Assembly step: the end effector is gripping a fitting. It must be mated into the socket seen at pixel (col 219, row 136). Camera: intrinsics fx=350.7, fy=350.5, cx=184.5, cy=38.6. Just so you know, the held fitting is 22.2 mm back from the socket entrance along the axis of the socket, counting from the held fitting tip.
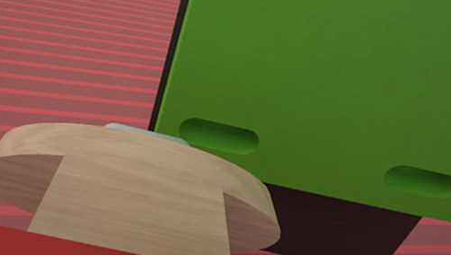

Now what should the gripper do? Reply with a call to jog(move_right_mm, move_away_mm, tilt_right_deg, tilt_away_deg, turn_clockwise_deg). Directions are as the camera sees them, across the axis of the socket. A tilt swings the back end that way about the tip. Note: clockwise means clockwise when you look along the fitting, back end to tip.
jog(19.7, 15.5, -2, 4, -2)
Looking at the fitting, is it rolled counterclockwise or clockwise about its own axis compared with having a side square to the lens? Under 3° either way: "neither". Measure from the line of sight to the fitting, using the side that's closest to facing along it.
clockwise
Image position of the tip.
(145,143)
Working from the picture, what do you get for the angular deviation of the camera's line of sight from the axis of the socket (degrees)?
40.5
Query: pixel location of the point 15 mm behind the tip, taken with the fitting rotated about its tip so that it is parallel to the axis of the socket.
(134,196)
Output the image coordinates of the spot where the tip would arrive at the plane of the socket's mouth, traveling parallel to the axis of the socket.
(156,91)
